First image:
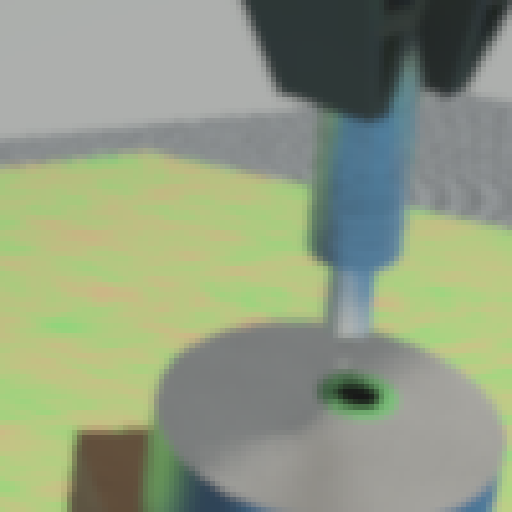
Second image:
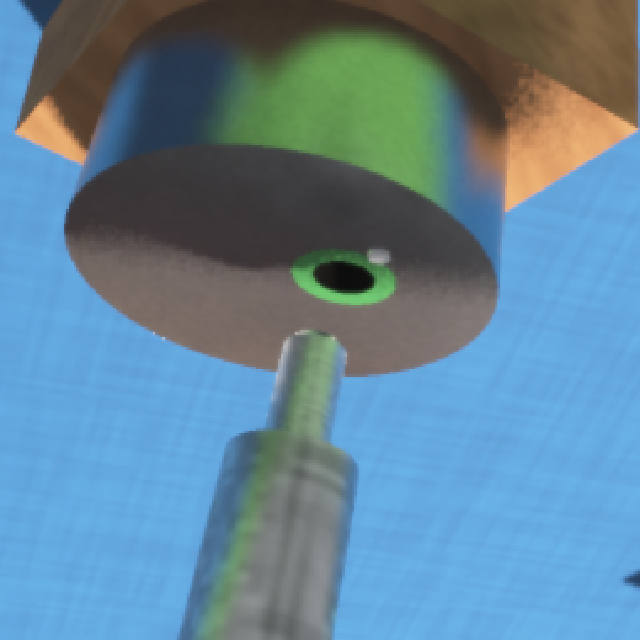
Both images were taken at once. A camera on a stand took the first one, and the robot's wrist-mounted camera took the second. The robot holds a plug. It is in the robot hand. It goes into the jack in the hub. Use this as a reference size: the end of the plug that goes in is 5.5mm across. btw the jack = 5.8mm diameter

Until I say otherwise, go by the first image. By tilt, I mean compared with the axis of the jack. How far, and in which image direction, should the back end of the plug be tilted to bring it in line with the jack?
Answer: 3° to the right

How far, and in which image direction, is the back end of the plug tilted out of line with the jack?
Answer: 3° to the left

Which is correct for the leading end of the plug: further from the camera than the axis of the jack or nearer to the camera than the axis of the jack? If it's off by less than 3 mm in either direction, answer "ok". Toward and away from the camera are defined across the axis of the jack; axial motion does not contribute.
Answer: ok
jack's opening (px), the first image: (357, 395)
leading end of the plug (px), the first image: (344, 331)
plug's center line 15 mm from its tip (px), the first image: (357, 216)
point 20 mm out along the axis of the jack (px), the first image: (384, 246)
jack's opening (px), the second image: (344, 277)
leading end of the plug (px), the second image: (316, 342)
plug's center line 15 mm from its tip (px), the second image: (281, 511)
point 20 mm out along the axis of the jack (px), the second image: (308, 492)
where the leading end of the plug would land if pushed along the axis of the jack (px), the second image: (330, 262)
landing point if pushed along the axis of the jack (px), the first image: (335, 390)

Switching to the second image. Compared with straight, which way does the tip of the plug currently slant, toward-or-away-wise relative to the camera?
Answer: Away from the camera

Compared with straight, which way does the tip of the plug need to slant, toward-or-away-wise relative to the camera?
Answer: Toward the camera
